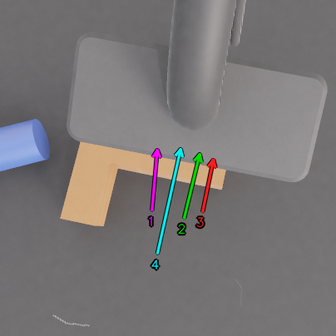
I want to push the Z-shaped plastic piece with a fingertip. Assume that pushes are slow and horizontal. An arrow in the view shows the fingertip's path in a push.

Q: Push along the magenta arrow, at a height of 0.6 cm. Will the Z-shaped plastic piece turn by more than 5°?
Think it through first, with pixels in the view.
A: The push goes from (152, 209) to (157, 150).
In the view, it goes mostly up.
The center of mass is at (155, 157).
The push's line passes through the center of mass.
Pushing up, through the center of mass, slides it with almost no turn.
Answer: No
